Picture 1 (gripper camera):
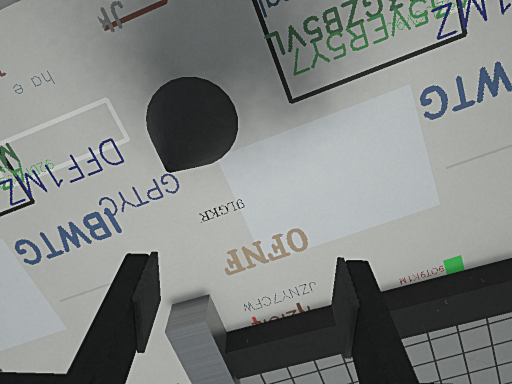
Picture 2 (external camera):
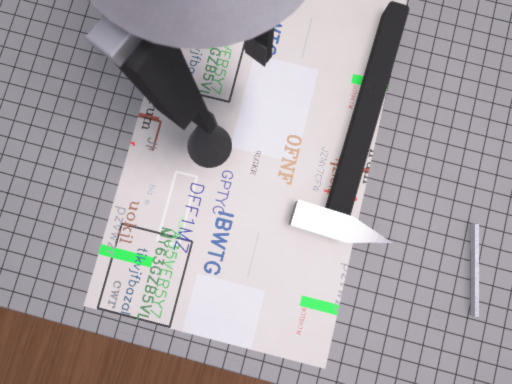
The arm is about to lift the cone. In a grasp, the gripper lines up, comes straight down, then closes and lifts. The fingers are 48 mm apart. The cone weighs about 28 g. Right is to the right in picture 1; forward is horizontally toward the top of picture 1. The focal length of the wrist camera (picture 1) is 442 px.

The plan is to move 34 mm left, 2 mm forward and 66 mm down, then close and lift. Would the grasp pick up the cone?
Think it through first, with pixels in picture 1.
Open fingertips: (108, 179) and (225, 183)
Their height above the table: 36 mm
Way in: clear.
The fingers overlap it by 7 mm from their tips.
They only catch its edge, so the first finger pushes it aside.
Answer: No.
